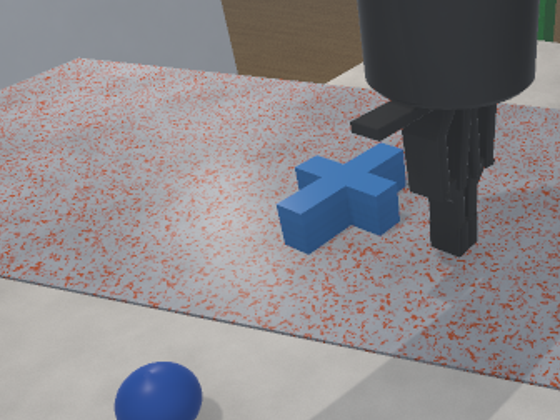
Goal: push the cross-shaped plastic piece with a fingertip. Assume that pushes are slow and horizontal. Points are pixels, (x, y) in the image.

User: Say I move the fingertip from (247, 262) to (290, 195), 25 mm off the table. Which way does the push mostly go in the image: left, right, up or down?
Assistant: up

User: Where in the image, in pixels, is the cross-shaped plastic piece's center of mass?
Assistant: (347, 194)

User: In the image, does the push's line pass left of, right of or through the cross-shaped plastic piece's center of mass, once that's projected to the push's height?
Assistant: Left of it

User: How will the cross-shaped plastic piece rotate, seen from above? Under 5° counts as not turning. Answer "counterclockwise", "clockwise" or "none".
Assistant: clockwise
